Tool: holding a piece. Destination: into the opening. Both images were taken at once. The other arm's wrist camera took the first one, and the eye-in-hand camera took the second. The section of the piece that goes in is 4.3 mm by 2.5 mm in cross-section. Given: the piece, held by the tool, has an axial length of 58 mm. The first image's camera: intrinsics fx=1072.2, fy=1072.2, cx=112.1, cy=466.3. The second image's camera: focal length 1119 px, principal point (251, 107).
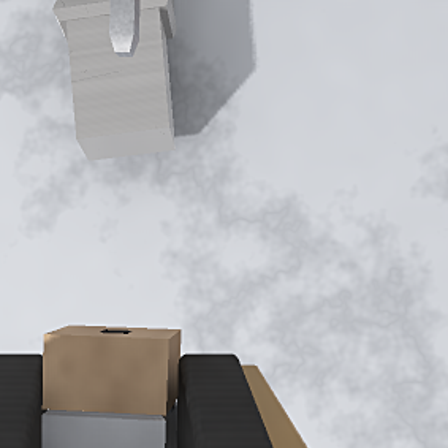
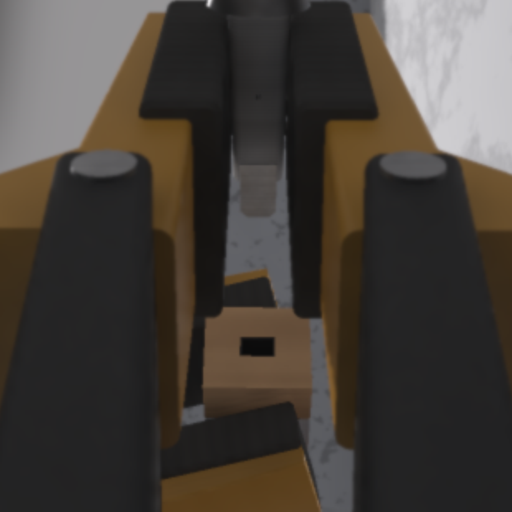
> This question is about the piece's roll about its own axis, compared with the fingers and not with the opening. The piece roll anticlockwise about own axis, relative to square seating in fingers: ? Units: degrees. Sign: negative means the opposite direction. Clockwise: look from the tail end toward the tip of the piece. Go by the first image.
0
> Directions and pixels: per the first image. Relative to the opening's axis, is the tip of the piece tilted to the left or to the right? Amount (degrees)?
0°
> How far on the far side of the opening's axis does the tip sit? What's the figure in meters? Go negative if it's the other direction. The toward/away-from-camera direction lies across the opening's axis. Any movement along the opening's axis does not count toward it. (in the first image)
0.000
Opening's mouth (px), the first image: (116, 331)
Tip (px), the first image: (123, 54)
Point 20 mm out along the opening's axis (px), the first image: (121, 143)
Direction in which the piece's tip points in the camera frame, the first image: [-0.03, 0.98, 0.20]
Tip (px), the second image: (258, 212)
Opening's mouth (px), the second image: (257, 346)
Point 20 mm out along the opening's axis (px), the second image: (257, 258)
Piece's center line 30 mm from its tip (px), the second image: (258, 24)
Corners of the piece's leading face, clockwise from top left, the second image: (247, 207), (268, 207), (268, 217), (247, 217)
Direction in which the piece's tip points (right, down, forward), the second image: [0.00, 0.71, 0.70]
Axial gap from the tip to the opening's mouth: 0.029 m
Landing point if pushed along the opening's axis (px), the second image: (257, 346)
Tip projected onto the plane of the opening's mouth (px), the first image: (116, 331)
